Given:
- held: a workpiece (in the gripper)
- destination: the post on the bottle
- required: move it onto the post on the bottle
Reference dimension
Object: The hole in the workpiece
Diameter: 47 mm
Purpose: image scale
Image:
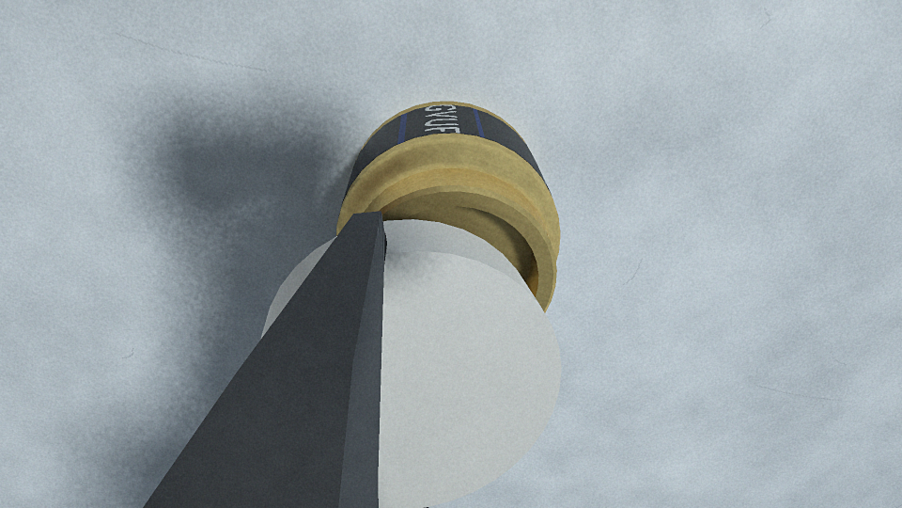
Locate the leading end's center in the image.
(404,347)

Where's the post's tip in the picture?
(451,285)

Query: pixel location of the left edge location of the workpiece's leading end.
(264,358)

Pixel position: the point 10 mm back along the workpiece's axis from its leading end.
(409,378)

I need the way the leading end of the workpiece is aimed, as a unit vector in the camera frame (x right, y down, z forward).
[-0.16, -0.39, 0.91]

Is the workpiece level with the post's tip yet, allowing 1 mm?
No

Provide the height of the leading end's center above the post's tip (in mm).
17.4

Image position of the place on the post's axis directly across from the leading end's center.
(455,336)

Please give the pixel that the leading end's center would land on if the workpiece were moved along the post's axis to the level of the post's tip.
(407,294)

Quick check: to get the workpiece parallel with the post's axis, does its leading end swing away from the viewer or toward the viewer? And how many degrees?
7° toward

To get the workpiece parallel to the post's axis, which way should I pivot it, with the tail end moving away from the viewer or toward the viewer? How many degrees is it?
7° away

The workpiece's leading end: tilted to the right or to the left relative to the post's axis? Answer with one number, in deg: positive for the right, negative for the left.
-7

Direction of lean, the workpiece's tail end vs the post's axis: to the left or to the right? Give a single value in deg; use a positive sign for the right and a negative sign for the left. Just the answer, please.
7

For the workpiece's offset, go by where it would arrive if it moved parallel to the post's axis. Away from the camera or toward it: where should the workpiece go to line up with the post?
Toward it
